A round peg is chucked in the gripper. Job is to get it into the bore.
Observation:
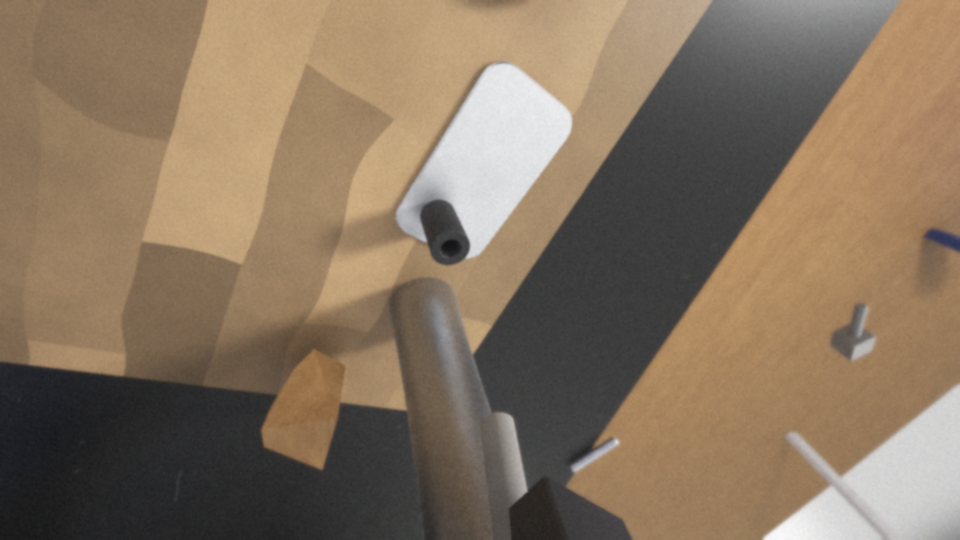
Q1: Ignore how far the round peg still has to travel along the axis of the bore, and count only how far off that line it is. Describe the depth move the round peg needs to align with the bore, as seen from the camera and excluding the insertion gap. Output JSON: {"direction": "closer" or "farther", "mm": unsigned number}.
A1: {"direction": "farther", "mm": 5}

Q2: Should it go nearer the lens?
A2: No

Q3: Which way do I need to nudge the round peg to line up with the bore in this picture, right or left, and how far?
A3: Right, 4 mm

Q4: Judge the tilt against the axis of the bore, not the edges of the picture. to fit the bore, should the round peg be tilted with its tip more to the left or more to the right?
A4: left

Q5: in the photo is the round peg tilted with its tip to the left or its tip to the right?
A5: right
